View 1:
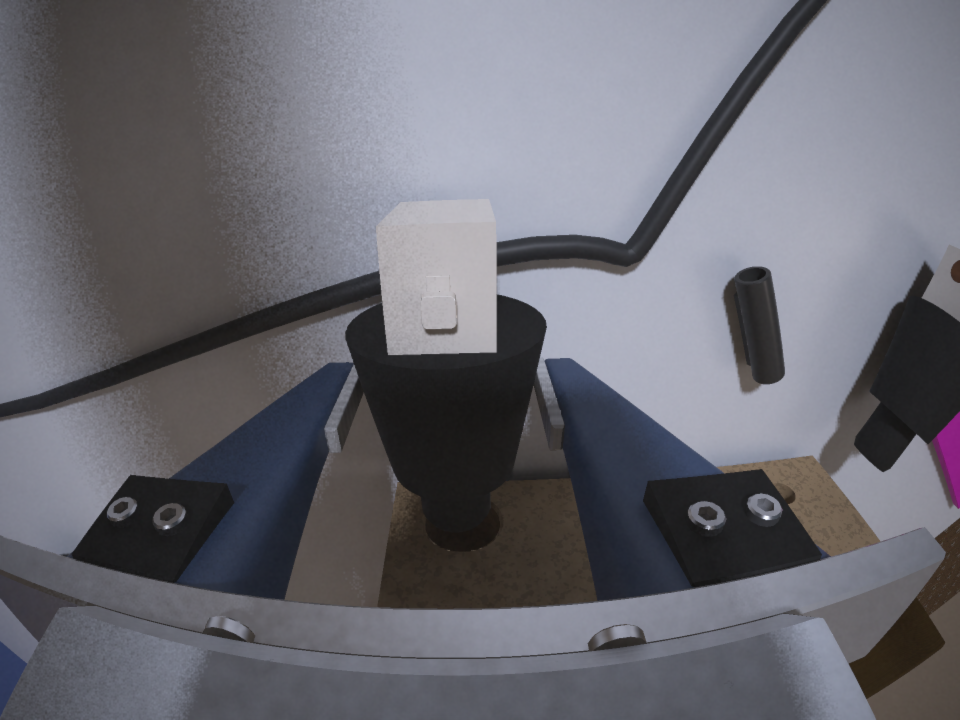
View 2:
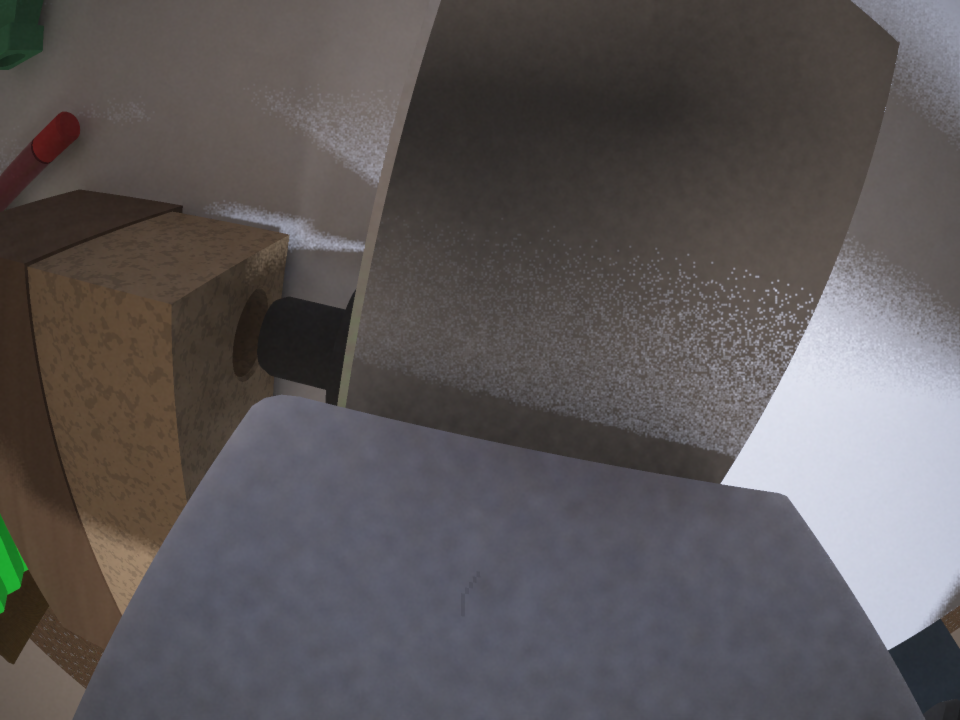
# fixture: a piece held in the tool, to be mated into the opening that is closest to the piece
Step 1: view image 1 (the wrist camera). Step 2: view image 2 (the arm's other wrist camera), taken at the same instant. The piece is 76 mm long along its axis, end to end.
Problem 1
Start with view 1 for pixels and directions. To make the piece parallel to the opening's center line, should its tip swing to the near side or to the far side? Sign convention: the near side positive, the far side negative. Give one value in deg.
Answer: 0

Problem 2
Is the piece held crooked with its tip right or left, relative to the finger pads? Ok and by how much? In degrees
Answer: 0 deg

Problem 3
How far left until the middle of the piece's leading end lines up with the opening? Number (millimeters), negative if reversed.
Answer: -1
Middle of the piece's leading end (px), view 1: (456, 511)
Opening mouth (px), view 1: (462, 521)
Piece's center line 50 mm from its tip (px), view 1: (446, 336)
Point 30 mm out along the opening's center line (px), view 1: (458, 431)
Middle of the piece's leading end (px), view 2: (271, 333)
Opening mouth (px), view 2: (253, 333)
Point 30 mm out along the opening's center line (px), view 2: (379, 365)
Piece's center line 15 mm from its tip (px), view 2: (334, 349)
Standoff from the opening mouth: 4 mm
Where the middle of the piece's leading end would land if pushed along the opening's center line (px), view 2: (253, 329)
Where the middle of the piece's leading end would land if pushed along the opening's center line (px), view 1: (457, 522)

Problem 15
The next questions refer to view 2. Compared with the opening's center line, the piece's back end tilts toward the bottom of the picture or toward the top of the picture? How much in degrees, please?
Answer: 0 deg
